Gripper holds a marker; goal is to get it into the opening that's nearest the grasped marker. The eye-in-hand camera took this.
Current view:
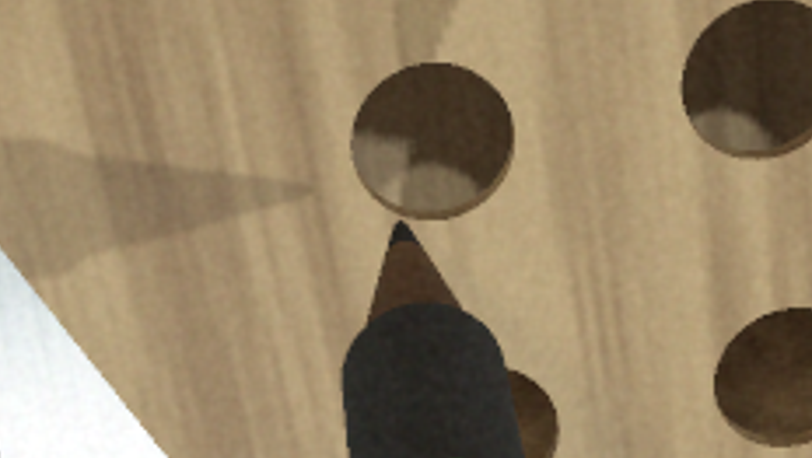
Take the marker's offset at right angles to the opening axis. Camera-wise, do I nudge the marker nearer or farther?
nearer
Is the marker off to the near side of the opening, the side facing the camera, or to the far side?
far
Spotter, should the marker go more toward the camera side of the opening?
Yes
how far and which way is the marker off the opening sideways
4 mm left
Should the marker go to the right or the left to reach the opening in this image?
The right
